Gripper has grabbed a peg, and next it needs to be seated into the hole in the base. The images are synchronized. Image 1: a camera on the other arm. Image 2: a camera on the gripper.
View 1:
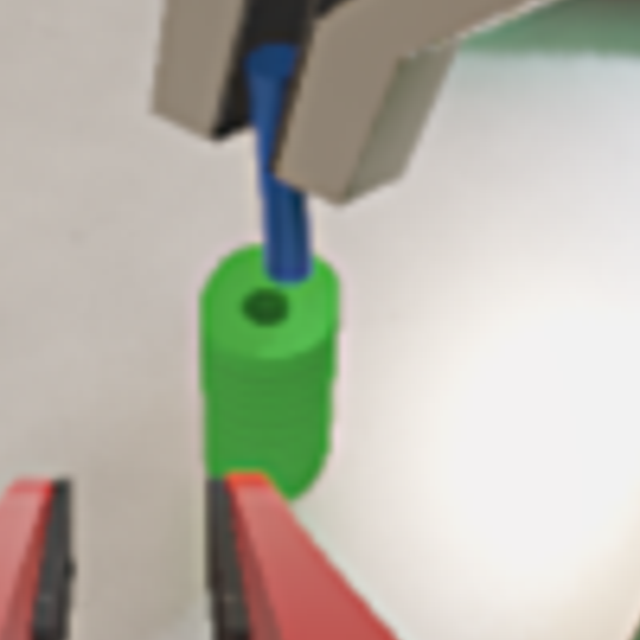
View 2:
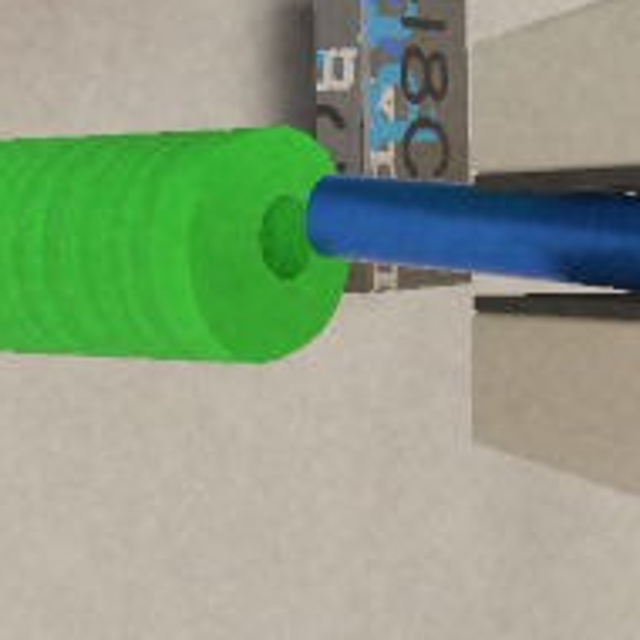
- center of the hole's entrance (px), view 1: (266, 307)
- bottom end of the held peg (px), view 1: (289, 267)
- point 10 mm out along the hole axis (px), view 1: (266, 254)
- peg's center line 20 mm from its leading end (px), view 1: (280, 148)
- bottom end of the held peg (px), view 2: (331, 215)
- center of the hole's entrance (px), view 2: (286, 237)
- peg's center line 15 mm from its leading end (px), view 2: (497, 230)
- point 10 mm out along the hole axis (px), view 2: (389, 237)
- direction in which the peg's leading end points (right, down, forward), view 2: [-0.81, -0.08, 0.59]
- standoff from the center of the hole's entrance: 6.4 mm
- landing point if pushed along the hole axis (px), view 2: (266, 216)
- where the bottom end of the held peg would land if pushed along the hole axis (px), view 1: (288, 300)
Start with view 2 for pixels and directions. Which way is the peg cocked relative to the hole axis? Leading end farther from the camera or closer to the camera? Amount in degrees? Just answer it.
0.1° farther
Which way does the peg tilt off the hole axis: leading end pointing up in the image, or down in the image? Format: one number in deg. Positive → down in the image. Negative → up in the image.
-4.6
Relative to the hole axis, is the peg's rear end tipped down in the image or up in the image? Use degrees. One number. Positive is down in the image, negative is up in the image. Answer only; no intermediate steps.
4.6
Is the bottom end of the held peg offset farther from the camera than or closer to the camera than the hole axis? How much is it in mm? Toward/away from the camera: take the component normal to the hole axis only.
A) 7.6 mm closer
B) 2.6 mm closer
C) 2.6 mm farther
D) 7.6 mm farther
B
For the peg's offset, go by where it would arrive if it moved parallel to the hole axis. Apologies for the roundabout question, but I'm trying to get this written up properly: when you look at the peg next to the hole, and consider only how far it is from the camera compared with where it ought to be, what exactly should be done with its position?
Move it farther from the camera
